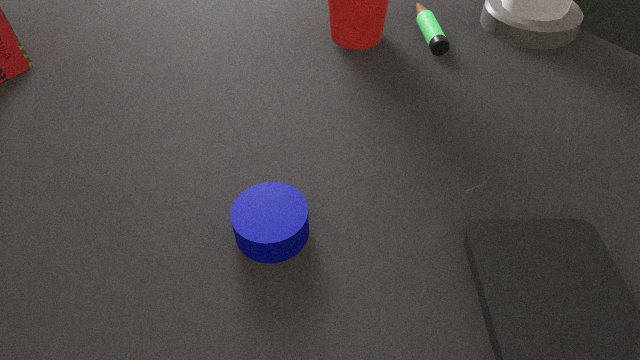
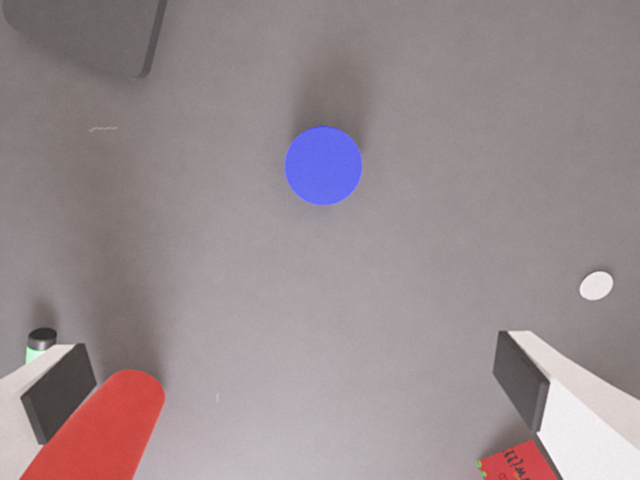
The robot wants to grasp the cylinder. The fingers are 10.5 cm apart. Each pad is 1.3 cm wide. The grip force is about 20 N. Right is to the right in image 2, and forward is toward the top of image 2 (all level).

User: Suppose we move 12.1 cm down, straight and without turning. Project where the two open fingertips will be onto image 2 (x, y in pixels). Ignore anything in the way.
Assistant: (218, 227) and (398, 221)

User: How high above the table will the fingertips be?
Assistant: 2.9 cm

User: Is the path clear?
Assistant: Yes.

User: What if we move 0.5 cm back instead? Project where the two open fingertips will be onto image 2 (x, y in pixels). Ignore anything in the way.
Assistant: (95, 377) and (491, 366)

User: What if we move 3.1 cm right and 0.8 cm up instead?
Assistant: (199, 385) and (639, 372)

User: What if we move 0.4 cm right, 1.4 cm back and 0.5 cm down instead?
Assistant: (127, 393) and (493, 383)

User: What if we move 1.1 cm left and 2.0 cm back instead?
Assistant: (68, 423) and (442, 413)

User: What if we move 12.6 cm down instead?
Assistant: (221, 225) and (396, 218)

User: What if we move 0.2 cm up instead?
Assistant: (87, 368) and (497, 356)

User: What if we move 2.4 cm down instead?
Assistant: (137, 314) and (459, 304)
